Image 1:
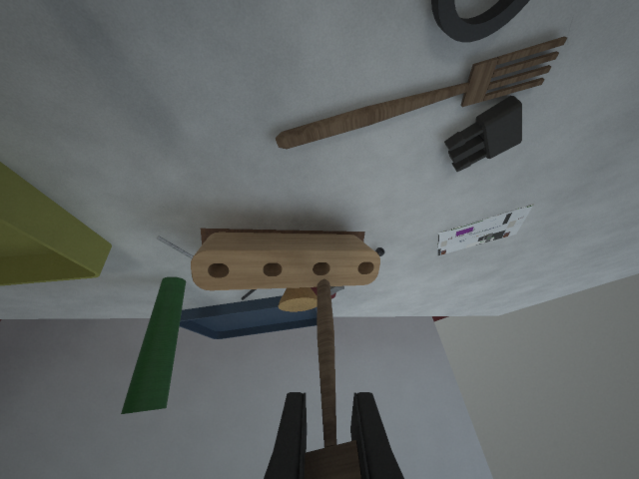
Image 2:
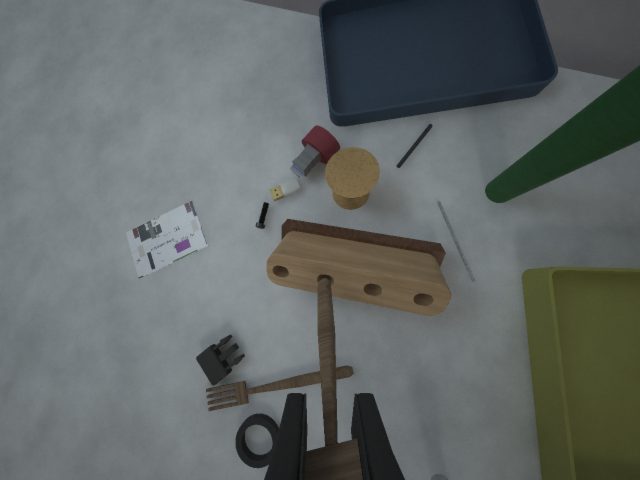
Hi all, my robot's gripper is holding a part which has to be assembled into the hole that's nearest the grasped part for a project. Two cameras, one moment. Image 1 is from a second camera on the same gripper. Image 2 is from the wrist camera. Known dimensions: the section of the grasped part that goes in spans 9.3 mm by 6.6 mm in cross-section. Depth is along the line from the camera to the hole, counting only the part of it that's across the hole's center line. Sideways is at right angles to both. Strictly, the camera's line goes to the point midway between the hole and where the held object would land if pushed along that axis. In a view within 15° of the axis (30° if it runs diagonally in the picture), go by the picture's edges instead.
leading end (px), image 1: (323, 281)
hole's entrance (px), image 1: (321, 268)
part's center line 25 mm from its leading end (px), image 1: (324, 304)
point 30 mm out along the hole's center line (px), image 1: (332, 289)
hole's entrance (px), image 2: (325, 280)
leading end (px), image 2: (324, 280)
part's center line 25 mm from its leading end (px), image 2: (325, 303)
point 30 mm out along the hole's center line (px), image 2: (316, 308)
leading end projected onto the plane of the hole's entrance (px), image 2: (326, 273)
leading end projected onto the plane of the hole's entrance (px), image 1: (320, 276)
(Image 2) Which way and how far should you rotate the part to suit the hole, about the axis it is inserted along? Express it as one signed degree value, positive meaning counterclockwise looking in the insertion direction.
-30°
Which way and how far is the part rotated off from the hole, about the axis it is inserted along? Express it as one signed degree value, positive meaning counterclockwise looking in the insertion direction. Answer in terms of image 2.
+30°
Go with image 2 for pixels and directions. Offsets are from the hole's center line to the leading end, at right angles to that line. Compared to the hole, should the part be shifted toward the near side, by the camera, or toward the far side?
Toward the far side, 6.1 mm.
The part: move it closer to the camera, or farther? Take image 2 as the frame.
Farther
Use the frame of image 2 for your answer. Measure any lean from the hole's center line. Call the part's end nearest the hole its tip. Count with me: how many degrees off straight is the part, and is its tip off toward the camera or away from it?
7 degrees, away from the camera.
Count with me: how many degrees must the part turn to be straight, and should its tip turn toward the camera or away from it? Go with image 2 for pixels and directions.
7 degrees, toward the camera.
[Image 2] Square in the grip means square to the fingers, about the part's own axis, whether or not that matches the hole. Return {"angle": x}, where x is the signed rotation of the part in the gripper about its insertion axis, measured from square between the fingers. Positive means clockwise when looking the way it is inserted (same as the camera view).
{"angle": -25}
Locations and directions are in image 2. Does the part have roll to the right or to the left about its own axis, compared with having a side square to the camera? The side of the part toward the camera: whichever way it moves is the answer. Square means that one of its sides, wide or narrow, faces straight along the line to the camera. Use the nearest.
left
